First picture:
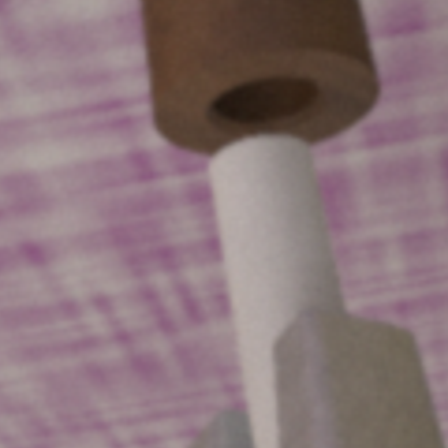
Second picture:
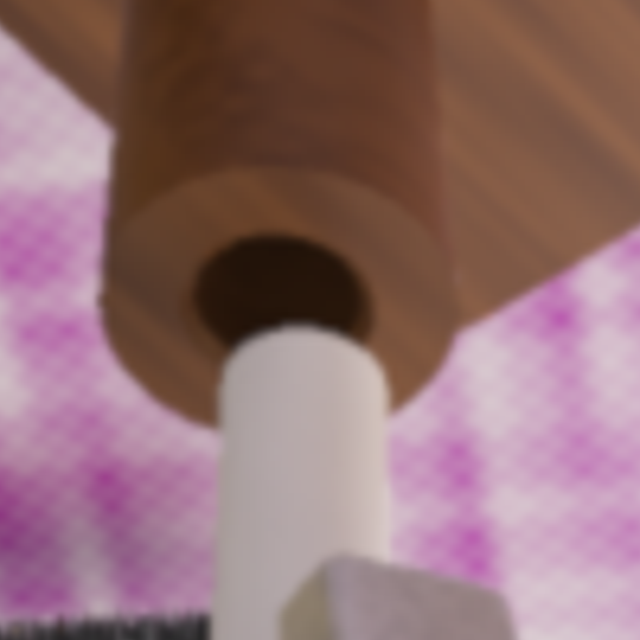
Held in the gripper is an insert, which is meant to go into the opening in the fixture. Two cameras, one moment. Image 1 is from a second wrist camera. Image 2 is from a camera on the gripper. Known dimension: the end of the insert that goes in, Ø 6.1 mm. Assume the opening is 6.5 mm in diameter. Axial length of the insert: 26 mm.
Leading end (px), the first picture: (260, 161)
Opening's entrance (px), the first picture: (267, 106)
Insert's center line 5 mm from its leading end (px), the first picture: (276, 247)
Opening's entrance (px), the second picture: (277, 308)
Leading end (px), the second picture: (303, 389)
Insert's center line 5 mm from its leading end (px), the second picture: (302, 505)
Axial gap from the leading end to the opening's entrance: 3 mm
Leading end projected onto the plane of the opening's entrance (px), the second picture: (302, 318)
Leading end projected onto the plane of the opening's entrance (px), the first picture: (251, 105)
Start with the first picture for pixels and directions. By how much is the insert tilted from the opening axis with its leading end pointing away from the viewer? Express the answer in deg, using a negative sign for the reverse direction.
2.6
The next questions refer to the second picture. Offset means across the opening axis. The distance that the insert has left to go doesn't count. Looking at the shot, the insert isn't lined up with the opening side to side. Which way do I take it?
Left
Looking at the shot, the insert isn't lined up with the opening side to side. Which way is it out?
Right
